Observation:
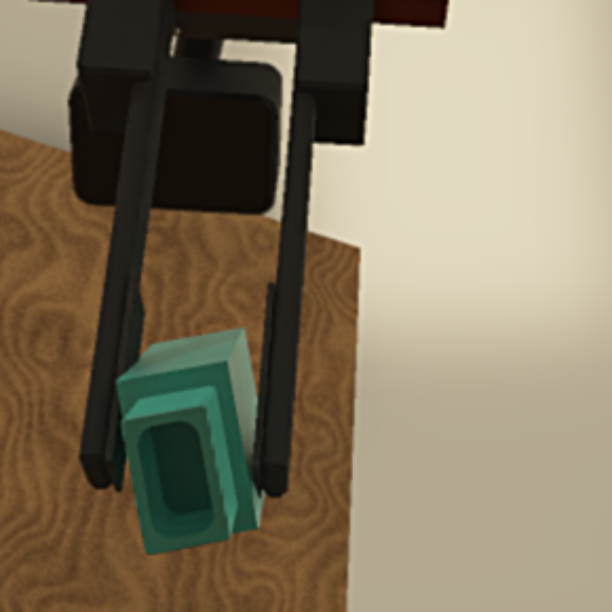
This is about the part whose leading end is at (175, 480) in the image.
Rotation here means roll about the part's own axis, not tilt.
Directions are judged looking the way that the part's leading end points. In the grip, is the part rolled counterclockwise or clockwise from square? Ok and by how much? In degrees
clockwise, 14°
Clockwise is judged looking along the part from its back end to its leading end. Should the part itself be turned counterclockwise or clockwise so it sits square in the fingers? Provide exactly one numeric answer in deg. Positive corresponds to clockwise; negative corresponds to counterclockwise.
-14
